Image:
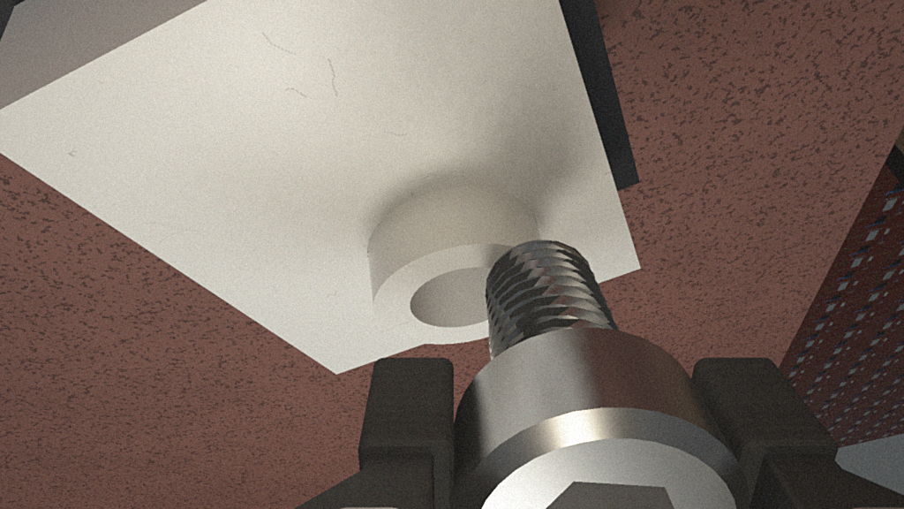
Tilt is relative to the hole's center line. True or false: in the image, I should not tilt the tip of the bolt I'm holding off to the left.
False

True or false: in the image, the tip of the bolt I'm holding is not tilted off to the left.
True

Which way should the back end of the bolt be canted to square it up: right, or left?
It should be canted right.

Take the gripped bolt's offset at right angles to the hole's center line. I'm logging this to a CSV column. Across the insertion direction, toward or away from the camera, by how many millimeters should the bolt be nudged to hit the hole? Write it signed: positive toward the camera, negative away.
-6

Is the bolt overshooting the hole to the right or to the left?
right

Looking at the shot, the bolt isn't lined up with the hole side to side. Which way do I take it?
Left

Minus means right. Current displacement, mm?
-14 mm

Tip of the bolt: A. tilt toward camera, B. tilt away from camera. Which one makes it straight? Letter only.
A
